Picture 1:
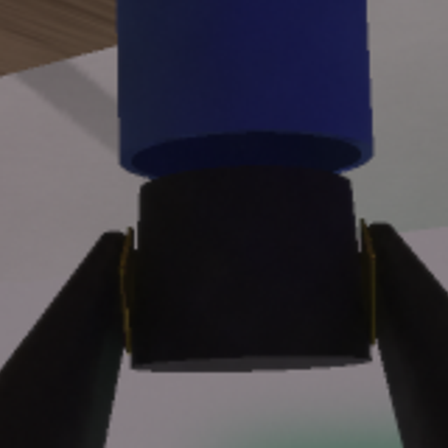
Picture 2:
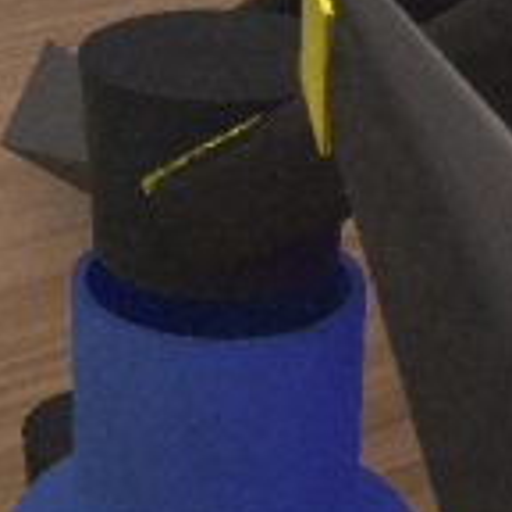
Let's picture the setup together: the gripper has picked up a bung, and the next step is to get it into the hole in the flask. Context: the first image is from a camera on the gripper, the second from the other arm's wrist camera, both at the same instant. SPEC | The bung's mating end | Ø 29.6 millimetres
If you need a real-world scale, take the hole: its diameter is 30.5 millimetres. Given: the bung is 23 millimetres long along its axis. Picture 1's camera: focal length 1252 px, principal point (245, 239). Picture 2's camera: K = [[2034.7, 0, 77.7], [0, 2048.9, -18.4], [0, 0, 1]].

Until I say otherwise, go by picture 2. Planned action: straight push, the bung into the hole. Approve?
Yes. It's lined up and straight, so push it straight in.
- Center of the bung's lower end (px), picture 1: (245, 188)
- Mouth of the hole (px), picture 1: (246, 160)
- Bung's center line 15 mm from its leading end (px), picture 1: (248, 301)
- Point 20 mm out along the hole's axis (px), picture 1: (251, 310)
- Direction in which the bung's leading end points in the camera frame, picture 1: [-0.03, -0.99, 0.16]
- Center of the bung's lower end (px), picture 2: (215, 246)
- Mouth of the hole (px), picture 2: (218, 277)
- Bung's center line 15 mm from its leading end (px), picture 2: (217, 122)
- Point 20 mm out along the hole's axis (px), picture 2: (220, 113)
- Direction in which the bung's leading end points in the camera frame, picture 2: [0.01, 0.96, 0.29]
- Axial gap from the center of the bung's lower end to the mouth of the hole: 3.8 mm
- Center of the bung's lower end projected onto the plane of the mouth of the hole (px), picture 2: (215, 276)
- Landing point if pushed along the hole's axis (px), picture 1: (244, 160)

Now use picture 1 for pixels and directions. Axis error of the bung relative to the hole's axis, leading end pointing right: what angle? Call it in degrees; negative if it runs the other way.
0.1
